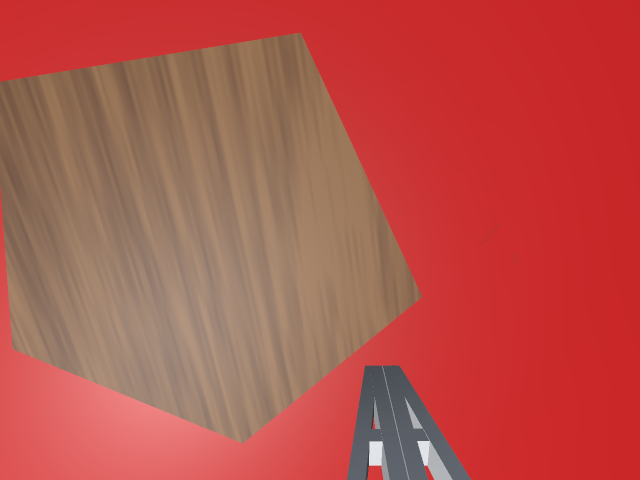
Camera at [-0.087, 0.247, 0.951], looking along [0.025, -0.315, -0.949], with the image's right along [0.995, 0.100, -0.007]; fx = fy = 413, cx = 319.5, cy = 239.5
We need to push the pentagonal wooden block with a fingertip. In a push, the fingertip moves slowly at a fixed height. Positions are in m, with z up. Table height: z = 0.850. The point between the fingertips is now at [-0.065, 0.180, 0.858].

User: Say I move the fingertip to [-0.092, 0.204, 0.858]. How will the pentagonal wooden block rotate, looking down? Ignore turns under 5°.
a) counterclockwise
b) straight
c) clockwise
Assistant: b
